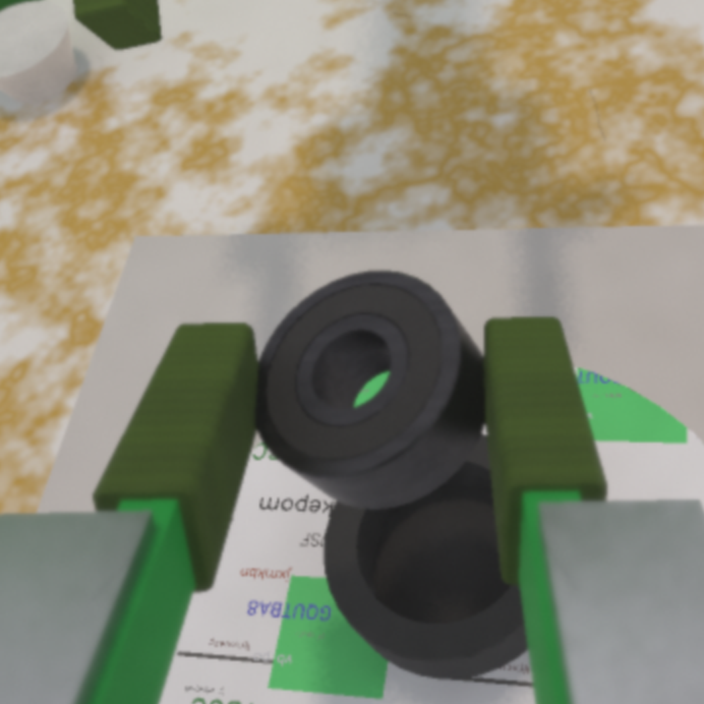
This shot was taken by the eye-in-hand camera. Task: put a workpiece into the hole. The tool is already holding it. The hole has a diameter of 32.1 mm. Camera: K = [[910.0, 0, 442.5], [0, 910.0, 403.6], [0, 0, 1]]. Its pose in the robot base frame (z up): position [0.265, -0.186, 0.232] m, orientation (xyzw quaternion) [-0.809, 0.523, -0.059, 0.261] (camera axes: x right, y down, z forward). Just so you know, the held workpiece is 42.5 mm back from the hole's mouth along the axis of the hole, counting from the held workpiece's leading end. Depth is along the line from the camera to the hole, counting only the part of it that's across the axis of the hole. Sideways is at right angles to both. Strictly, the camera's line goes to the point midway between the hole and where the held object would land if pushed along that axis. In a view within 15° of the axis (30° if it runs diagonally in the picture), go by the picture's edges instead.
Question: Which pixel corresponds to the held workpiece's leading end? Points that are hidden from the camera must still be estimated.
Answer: (389, 406)
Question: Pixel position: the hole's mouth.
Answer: (440, 537)
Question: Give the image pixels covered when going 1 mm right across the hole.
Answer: 5.4
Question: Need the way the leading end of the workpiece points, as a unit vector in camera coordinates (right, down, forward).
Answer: [0.36, 0.41, 0.84]
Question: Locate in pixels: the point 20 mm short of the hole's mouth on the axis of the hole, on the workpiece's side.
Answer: (419, 494)
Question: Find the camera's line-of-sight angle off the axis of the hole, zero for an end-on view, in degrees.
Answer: 23°
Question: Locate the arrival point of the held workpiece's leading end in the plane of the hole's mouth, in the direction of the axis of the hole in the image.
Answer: (441, 516)
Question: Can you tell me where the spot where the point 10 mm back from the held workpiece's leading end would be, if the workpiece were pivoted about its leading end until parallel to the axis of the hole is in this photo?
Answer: (372, 371)
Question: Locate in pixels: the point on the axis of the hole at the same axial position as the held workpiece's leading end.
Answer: (387, 431)
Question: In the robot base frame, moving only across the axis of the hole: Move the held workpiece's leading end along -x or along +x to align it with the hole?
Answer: -x
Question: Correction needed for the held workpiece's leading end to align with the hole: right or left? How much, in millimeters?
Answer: left, 1.8 mm
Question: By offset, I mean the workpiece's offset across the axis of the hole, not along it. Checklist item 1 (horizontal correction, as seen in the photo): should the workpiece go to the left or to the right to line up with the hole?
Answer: Left
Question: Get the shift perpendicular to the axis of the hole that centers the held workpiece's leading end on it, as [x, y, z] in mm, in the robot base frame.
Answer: [-3.7, -1.7, 0.0]
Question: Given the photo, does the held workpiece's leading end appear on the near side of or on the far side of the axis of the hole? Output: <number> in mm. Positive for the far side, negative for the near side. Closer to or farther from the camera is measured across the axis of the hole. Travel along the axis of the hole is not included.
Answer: 3.7
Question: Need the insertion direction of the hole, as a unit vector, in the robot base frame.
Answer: [0.00, 0.00, -1.00]
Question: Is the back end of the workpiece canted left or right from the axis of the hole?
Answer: left
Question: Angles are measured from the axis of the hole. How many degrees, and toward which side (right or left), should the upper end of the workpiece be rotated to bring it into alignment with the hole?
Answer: 11° to the right
